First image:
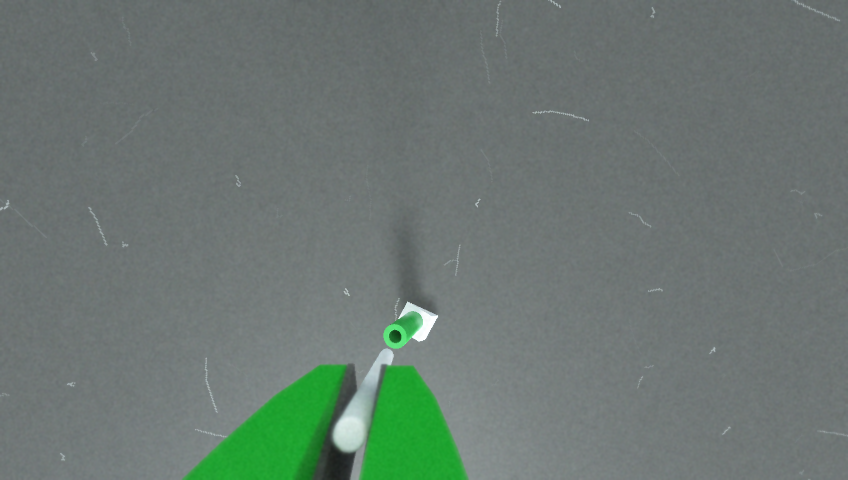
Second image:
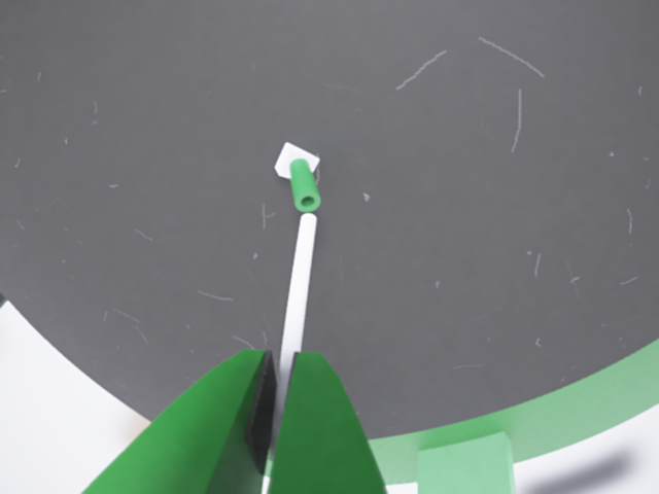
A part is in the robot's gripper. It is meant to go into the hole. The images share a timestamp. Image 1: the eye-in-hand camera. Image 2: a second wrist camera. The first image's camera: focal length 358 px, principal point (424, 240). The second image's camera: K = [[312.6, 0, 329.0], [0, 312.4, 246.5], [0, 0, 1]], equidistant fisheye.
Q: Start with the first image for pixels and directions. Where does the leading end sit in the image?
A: (386, 355)
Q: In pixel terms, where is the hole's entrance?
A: (395, 336)
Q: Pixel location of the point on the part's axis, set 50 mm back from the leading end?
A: (367, 397)
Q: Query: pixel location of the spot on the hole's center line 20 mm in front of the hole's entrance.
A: (373, 354)
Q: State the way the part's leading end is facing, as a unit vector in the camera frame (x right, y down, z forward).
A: [-0.03, 0.16, 0.99]
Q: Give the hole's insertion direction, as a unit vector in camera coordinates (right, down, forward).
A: [0.25, -0.01, 0.97]
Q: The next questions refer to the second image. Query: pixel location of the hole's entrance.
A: (307, 202)
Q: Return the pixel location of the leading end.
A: (309, 218)
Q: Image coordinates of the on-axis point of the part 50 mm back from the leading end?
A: (287, 384)
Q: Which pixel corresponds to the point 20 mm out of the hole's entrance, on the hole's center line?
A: (317, 242)
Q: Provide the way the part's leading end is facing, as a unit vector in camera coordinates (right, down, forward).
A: [0.07, -0.83, 0.56]
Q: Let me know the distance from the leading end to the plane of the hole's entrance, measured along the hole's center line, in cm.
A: 1.2 cm
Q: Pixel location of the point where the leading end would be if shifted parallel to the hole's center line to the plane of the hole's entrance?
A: (303, 195)
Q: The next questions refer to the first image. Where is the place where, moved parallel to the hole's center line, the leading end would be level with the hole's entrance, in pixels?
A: (398, 344)
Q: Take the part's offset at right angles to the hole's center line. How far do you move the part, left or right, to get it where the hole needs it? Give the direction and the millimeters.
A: 1 mm left
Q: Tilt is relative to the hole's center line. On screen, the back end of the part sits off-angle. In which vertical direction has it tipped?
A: Up
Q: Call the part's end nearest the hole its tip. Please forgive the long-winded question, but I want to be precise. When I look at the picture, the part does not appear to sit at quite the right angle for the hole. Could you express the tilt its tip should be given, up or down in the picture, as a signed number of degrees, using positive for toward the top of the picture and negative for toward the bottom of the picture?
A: +10°
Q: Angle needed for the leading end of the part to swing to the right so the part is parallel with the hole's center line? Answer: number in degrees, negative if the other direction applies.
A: 16
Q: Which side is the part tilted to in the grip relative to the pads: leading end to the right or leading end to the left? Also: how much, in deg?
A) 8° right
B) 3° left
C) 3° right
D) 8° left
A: B
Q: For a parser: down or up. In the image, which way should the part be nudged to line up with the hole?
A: up
